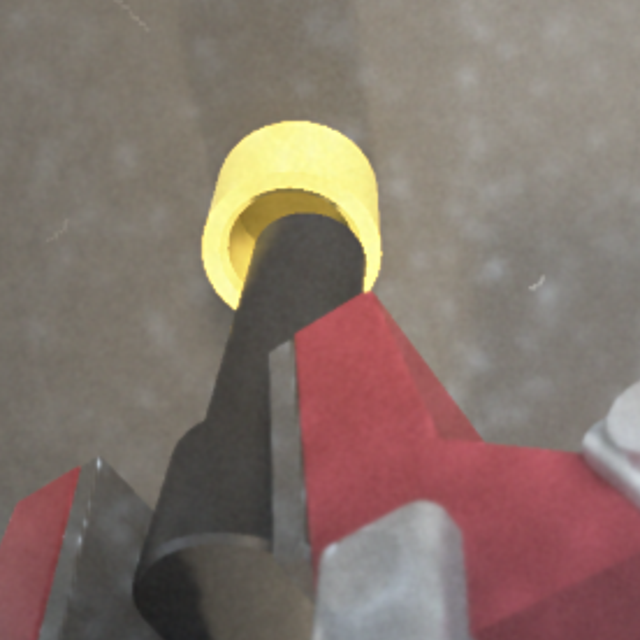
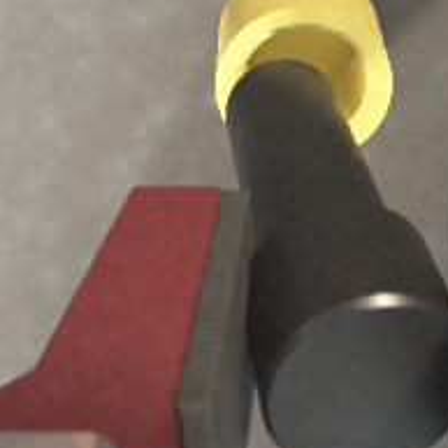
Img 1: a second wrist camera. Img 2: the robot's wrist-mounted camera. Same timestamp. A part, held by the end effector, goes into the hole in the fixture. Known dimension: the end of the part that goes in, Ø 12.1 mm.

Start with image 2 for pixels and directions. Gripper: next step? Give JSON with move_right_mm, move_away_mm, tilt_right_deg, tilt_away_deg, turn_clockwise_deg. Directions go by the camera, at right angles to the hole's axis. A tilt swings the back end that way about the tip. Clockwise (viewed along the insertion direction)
{"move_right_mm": 2.9, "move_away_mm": 0.0, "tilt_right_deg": -7, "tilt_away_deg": 1, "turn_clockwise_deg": 0}
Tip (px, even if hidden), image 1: [310, 256]
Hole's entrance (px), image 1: [290, 253]
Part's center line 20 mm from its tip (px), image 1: [285, 382]
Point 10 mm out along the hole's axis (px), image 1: [286, 301]
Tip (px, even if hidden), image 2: [280, 106]
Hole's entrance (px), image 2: [304, 87]
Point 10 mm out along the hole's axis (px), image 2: [309, 132]
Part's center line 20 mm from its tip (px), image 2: [312, 205]
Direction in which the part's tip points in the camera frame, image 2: [-0.22, -0.39, 0.89]
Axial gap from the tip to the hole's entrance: 0.004 m
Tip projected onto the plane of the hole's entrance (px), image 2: [279, 90]
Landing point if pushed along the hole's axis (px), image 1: [311, 239]
